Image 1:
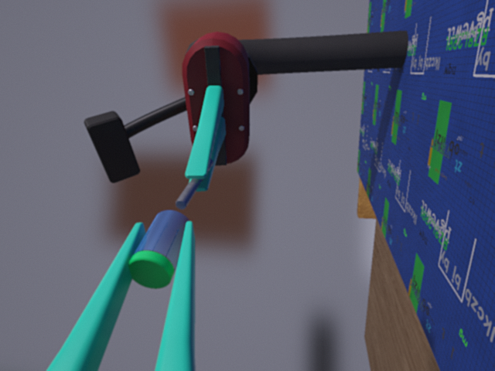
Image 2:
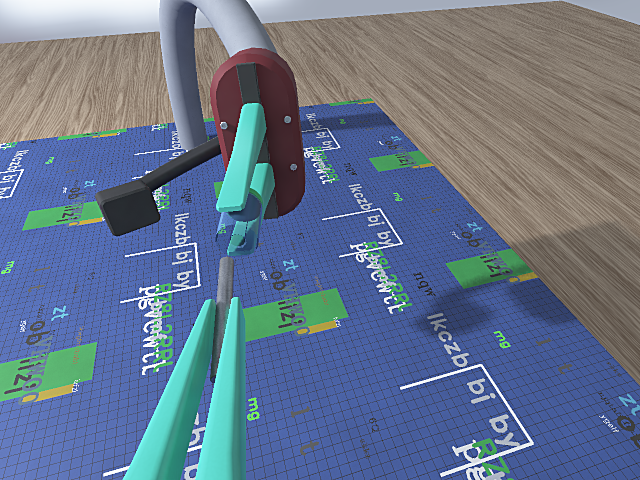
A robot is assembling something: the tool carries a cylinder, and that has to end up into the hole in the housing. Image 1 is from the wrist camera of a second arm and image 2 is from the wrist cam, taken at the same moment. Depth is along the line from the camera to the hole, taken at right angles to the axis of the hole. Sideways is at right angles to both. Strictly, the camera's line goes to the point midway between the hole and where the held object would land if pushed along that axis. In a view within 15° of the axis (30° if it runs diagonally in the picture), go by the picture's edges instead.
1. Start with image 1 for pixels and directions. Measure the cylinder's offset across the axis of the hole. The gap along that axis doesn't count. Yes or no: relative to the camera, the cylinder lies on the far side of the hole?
No
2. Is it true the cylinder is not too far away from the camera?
Yes
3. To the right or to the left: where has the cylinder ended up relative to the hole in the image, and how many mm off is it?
To the left, 1.4 mm
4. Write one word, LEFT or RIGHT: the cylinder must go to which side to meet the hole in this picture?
RIGHT
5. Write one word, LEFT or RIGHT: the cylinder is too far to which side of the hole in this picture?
LEFT
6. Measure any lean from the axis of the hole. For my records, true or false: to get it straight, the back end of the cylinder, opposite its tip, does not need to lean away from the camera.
True
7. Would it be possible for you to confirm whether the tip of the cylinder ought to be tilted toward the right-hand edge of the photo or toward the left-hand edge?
It ought to be tilted toward the right-hand edge.
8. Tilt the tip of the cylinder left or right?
Right
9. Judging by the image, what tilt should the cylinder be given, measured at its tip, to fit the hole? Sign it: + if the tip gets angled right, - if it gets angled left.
4°
